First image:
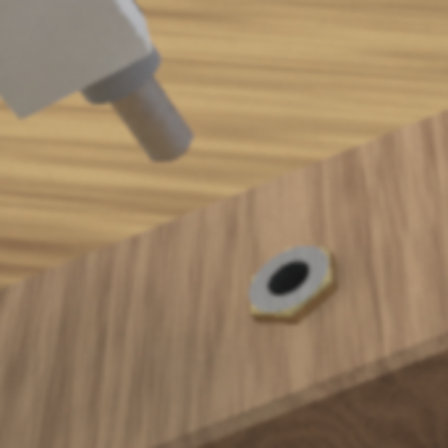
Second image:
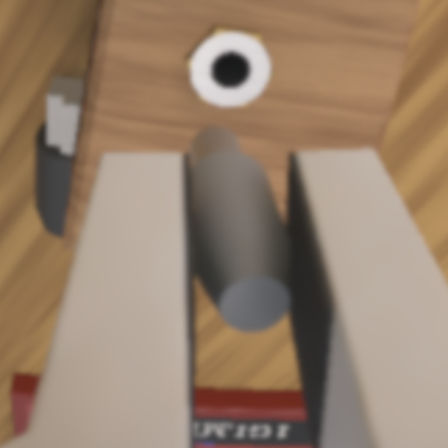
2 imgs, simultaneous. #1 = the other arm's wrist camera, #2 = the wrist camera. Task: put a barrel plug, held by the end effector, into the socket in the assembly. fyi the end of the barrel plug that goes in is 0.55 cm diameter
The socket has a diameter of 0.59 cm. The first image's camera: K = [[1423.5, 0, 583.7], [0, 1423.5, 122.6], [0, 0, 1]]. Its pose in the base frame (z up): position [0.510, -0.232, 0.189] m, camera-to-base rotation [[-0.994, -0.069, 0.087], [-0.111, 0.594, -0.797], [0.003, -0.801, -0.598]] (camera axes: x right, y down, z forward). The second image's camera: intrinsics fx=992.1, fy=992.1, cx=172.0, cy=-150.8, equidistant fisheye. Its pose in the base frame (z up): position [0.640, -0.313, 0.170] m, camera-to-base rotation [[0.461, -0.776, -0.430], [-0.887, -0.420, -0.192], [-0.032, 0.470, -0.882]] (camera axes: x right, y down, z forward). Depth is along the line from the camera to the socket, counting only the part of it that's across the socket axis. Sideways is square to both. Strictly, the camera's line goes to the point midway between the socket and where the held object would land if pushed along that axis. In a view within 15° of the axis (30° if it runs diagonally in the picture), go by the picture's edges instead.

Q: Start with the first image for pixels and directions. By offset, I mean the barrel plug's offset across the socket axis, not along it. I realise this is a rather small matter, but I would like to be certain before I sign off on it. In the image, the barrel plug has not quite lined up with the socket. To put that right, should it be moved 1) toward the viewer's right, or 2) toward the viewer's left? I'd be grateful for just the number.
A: 1

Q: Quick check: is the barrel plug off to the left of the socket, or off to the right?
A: It's off to the left.

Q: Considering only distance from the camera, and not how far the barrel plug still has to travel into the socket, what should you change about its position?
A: Move it farther from the camera

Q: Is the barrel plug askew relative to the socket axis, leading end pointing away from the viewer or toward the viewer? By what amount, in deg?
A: Toward, 2°
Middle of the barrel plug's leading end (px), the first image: [175, 150]
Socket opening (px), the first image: [288, 278]
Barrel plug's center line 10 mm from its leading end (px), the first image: [127, 83]
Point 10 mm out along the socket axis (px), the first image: [251, 224]
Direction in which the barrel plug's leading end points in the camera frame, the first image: [0.34, 0.74, 0.58]
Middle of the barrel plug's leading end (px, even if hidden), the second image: [214, 144]
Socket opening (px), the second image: [230, 70]
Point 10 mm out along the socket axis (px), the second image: [237, 98]
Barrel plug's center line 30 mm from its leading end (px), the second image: [251, 292]
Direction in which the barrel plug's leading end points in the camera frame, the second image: [-0.07, -0.15, 0.99]
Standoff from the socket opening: 26.8 mm
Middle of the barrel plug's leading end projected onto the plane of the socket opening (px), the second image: [200, 60]
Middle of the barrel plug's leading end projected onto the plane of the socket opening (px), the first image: [284, 304]

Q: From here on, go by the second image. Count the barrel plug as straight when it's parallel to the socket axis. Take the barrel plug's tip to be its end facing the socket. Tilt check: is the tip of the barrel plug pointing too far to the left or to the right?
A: left

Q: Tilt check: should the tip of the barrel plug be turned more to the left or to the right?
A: right

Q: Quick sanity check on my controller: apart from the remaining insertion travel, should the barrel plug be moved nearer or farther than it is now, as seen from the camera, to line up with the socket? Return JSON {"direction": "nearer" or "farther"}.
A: {"direction": "farther"}

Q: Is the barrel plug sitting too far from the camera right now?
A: No
